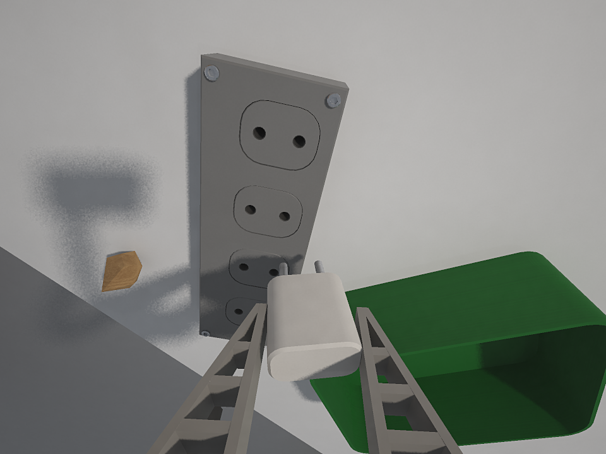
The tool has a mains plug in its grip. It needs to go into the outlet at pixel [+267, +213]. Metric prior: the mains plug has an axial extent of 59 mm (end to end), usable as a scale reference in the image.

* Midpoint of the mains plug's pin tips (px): (300, 264)
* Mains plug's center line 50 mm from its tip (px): (312, 343)
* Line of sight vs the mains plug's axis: 39°
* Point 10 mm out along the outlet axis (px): (264, 222)
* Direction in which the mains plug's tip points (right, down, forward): [-0.10, -0.52, 0.85]
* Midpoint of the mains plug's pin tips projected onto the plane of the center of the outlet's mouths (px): (302, 246)
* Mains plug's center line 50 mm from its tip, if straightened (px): (293, 345)
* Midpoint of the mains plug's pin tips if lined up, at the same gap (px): (262, 228)

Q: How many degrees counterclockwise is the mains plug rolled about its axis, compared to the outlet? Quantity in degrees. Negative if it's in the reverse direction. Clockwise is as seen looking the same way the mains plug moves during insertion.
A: 11

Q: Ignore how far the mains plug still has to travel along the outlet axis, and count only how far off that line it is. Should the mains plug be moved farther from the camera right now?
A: No

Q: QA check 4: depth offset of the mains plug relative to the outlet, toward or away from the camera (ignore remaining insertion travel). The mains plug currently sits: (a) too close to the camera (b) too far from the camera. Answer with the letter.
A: b

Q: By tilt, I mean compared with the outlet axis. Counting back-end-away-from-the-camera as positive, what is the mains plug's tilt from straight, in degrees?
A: -3 degrees

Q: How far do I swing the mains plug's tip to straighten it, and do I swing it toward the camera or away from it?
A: 3°, toward the camera

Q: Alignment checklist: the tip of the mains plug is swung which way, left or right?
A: left

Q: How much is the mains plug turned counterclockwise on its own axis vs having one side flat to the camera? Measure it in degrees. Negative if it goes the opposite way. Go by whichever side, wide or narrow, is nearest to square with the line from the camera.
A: -7
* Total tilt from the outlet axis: 9°
